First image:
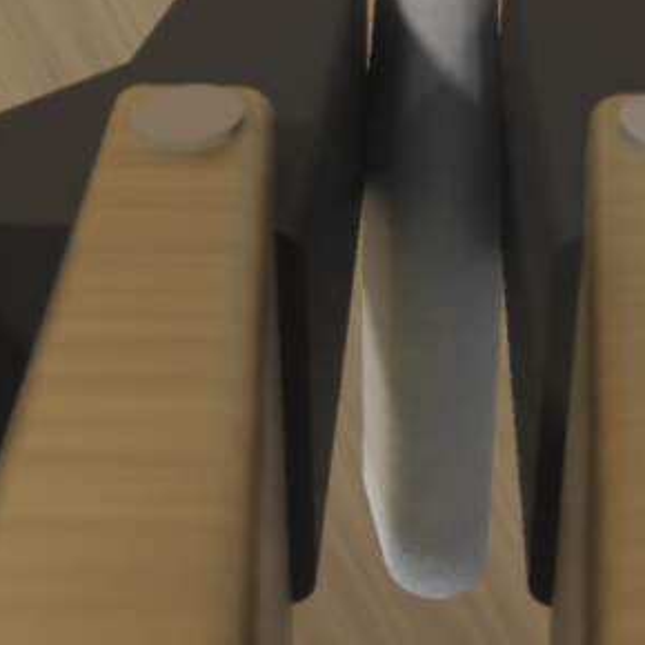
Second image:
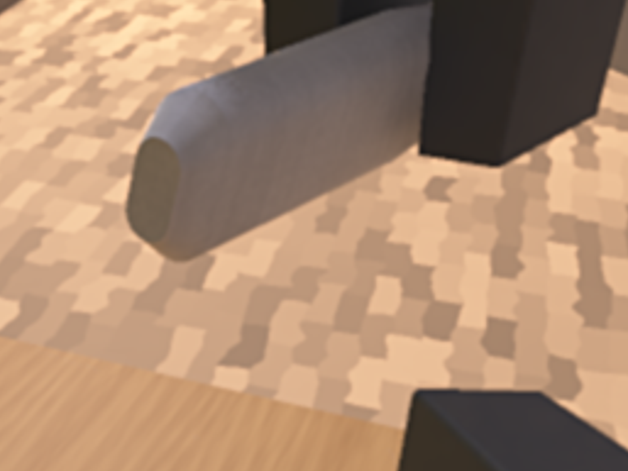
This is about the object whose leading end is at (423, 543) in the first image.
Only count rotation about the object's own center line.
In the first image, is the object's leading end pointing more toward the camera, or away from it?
Away
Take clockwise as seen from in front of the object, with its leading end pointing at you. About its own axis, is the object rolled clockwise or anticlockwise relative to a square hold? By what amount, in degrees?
16° clockwise
